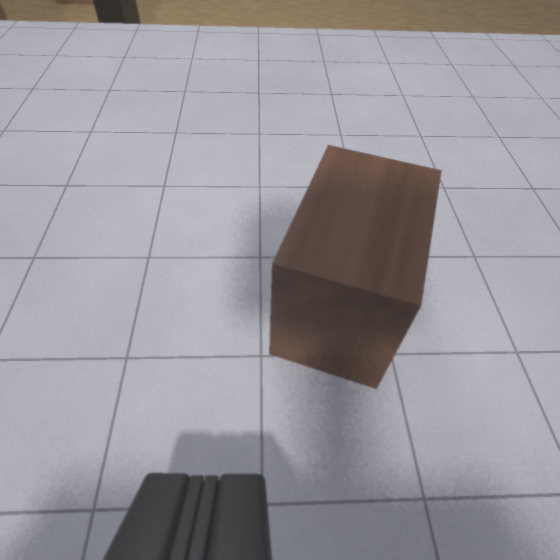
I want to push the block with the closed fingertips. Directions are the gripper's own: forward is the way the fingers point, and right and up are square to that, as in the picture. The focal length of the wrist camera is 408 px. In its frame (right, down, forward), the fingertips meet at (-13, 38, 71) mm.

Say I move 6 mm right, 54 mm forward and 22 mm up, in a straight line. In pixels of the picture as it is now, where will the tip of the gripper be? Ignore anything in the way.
(255, 290)

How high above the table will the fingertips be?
-6 mm

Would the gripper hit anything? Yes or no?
Yes

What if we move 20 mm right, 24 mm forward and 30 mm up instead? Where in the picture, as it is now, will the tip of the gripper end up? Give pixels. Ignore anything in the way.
(316, 296)

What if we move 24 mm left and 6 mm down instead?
(68, 529)

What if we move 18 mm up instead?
(203, 410)

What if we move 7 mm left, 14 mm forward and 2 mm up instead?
(179, 438)
